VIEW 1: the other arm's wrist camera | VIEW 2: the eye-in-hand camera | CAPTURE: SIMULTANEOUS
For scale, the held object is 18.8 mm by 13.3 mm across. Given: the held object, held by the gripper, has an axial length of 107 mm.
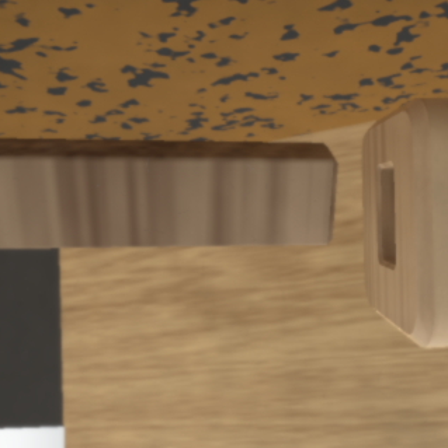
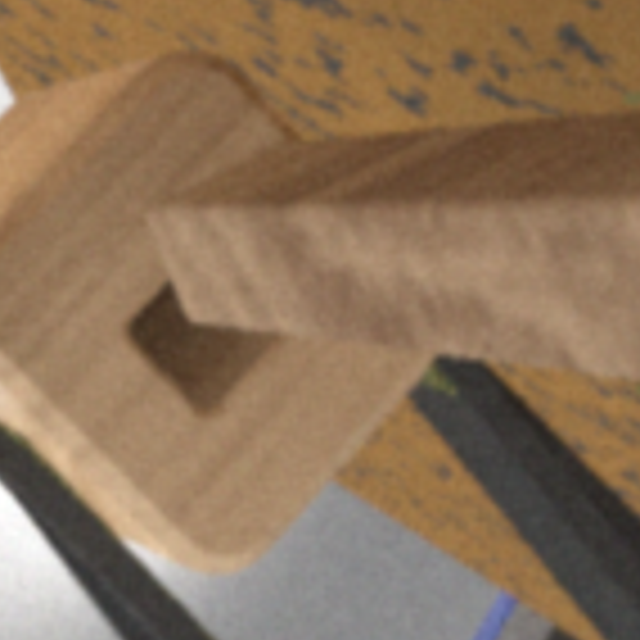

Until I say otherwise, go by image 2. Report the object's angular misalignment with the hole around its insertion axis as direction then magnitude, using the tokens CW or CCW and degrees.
CW 21.5

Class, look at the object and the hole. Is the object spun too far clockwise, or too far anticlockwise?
clockwise

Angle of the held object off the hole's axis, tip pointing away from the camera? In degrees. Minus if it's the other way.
-2.5

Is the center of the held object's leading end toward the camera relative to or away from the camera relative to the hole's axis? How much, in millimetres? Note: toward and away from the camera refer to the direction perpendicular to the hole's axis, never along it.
2.3 mm toward

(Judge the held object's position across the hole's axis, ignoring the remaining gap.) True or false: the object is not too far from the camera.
True

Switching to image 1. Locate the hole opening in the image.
[385, 215]

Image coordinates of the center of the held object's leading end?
[330, 193]

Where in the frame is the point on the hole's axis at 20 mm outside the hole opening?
[285, 217]

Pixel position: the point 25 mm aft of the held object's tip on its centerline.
[209, 192]

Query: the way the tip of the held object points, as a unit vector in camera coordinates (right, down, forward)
[0.99, 0.00, 0.15]

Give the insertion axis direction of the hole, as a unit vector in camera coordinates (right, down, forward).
[0.99, -0.02, 0.12]

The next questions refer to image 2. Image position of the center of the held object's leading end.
[239, 230]

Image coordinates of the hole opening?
[224, 310]

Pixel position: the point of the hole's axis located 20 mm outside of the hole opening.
[293, 316]

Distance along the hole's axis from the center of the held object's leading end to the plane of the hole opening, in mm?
9.8 mm

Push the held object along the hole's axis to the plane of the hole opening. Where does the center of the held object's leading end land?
[208, 231]

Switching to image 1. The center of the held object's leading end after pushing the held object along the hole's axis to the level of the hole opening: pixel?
[376, 192]
